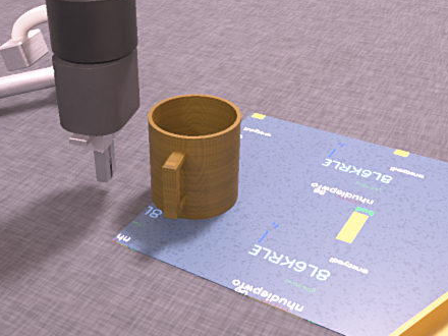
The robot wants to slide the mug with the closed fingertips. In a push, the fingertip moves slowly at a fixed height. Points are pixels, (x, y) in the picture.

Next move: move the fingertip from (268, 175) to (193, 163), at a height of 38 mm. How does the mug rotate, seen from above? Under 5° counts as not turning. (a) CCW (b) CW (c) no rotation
c

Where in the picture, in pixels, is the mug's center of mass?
(192, 165)
